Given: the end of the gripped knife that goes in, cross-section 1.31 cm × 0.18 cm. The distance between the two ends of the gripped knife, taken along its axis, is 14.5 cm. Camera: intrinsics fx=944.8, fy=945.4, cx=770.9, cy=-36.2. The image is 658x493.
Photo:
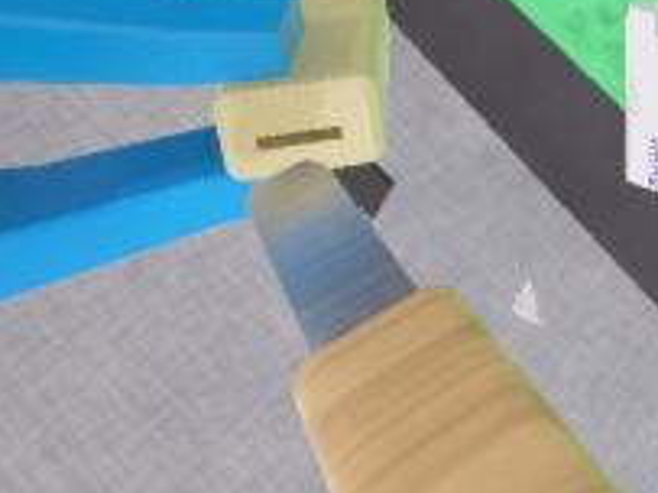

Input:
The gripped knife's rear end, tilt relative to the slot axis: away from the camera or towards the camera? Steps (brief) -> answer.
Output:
Tip at (280, 174)
50 mm back along its center line: (348, 290)
If it were straight, that would be at (233, 401)
The difference has a component of 94.1 px towards the camera
At about 6.28 px/mm, that's 94.1 / 6.28 = 15.0 mm
Its rear end leans asin(15.0 / 50) = 17° that way, so its tip points away from the camera
Final answer: Towards
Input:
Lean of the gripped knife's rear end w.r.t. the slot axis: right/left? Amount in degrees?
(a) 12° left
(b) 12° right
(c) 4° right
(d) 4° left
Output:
b
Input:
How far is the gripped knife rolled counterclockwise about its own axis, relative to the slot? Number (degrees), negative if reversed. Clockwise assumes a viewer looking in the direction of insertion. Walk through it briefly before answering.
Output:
Across its tip, its midline runs from (253, 187) to (306, 161)
Matched to the slot, that would run from (251, 182) to (308, 166)
So it's rolled about 13° counterclockwise
Final answer: 13
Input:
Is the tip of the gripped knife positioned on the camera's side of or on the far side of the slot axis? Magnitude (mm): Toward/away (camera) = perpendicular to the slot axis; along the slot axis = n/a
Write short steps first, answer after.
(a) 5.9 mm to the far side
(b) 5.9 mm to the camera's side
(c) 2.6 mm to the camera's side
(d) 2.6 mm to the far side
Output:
Tip at (280, 174), slot at (300, 138)
Gap along the axis ≈ 7.5 mm
Pushed straight in, it lands at (285, 149)
Its miss has a component of 12.7 px away from the camera
Scale that way ≈ 4.84 px/mm
Offset = 12.7 / 4.84 = 2.6 mm
Final answer: d
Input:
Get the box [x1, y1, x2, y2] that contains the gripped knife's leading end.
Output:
[251, 158, 308, 189]
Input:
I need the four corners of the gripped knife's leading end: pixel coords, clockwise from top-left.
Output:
(251, 185), (305, 158), (308, 163), (254, 189)
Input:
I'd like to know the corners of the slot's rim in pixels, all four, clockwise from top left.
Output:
(255, 138), (341, 125), (343, 138), (258, 151)
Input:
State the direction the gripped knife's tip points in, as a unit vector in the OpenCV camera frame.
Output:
[-0.59, -0.13, 0.80]
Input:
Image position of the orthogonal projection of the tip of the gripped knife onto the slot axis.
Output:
(295, 162)
